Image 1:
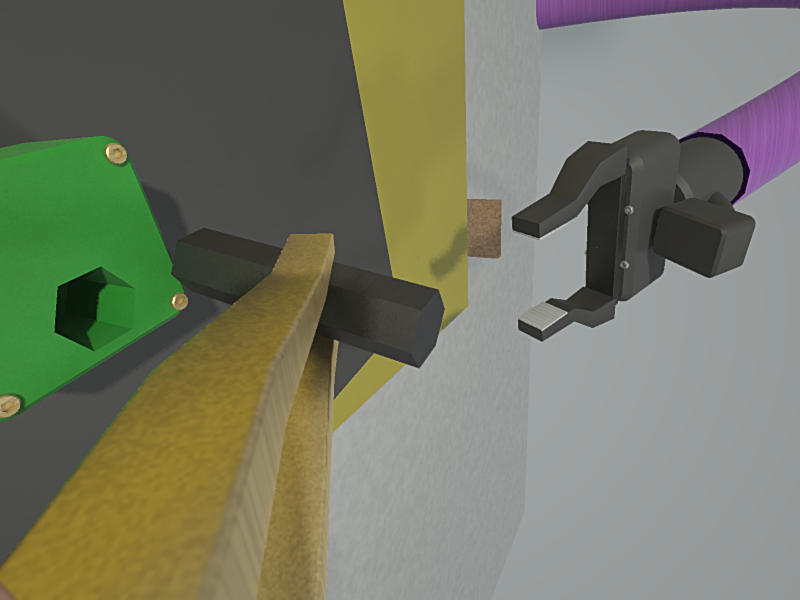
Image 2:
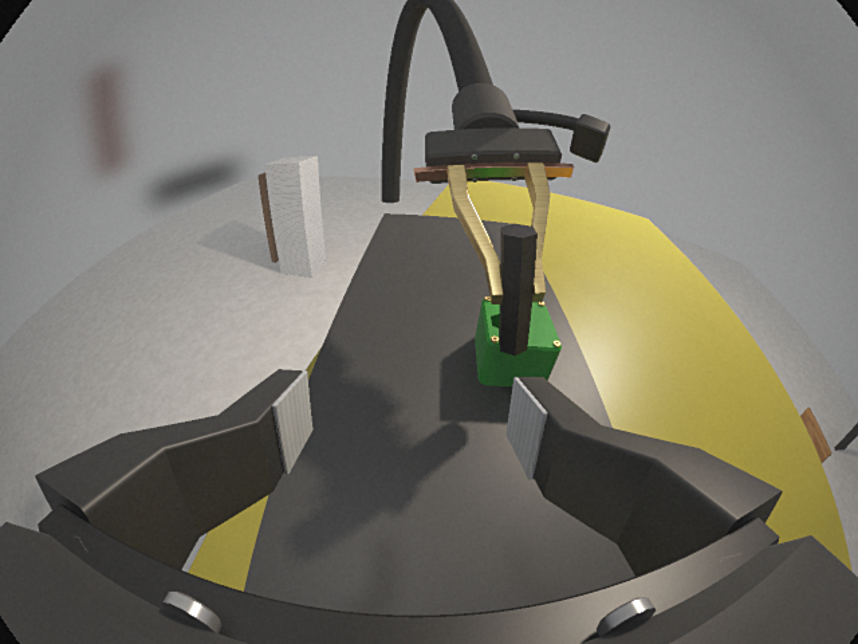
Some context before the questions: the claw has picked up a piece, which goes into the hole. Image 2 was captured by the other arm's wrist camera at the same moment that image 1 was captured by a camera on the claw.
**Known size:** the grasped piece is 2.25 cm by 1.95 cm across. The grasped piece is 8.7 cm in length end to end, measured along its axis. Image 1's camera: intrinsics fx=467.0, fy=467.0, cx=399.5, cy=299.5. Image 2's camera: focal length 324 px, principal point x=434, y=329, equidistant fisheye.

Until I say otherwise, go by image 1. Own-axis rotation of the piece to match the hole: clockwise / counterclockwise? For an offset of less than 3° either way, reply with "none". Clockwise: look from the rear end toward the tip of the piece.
none
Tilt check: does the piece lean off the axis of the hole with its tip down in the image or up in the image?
up
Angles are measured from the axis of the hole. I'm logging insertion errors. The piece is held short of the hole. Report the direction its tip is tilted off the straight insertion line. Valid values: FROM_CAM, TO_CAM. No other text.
TO_CAM
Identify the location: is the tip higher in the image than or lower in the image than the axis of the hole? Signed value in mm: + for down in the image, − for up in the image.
-20
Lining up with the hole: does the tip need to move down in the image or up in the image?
down
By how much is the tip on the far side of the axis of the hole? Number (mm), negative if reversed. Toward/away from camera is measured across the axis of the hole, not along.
27
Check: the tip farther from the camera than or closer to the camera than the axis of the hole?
farther
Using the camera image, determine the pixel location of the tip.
x=197, y=259
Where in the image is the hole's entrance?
x=97, y=309
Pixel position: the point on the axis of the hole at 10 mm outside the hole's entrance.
x=117, y=313
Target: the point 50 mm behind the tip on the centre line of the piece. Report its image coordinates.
x=317, y=295
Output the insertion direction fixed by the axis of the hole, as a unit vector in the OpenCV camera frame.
[-0.87, -0.12, 0.47]
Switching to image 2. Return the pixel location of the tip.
x=512, y=345
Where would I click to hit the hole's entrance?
x=504, y=321
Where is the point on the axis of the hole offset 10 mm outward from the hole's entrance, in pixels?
x=507, y=311
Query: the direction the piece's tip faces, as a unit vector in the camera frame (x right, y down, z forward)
[0.10, 0.77, 0.63]
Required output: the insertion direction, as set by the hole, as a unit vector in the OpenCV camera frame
[-0.07, 0.78, 0.63]
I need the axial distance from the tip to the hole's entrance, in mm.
5 mm
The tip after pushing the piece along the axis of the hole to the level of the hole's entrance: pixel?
x=511, y=350
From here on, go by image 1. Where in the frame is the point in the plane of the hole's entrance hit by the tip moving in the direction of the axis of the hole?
x=188, y=258
